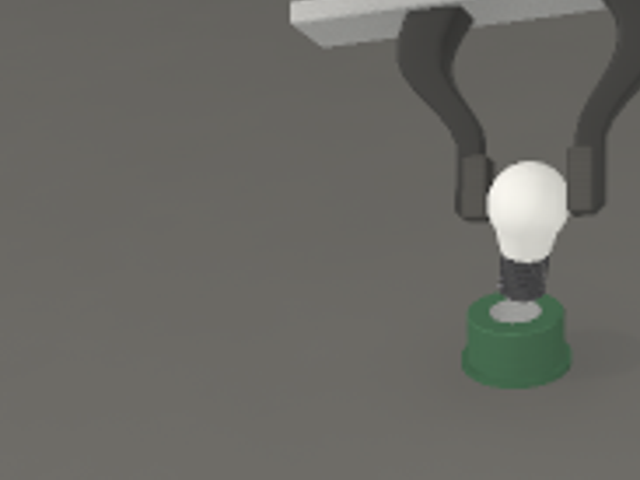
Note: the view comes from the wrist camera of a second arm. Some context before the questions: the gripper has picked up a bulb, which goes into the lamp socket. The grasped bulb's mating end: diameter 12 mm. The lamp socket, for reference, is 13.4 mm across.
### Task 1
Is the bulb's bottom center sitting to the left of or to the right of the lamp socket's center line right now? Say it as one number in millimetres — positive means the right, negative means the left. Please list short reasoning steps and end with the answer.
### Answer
Bottom at (522, 290), lamp socket at (514, 311)
Gap along the axis ≈ 8.9 mm
Pushed straight in, it lands at (523, 321)
Its miss has a component of 7.8 px to the right
Scale that way ≈ 3.95 px/mm
Offset = 7.8 / 3.95 = 2.0 mm
=> 2.0

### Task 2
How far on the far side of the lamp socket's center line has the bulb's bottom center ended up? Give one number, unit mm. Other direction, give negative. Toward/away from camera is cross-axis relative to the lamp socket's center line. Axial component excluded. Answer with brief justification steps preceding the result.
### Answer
Bottom at (522, 290), lamp socket at (514, 311)
Gap along the axis ≈ 8.9 mm
Pushed straight in, it lands at (523, 321)
Its miss has a component of 11.1 px nearer to the camera
Scale that way ≈ 1.81 px/mm
Offset = 11.1 / 1.81 = 6.1 mm
=> -6.1
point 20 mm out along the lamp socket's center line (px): (513, 239)
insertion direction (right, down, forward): [0.12, 0.85, 0.52]
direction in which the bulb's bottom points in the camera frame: [0.06, 0.77, 0.63]
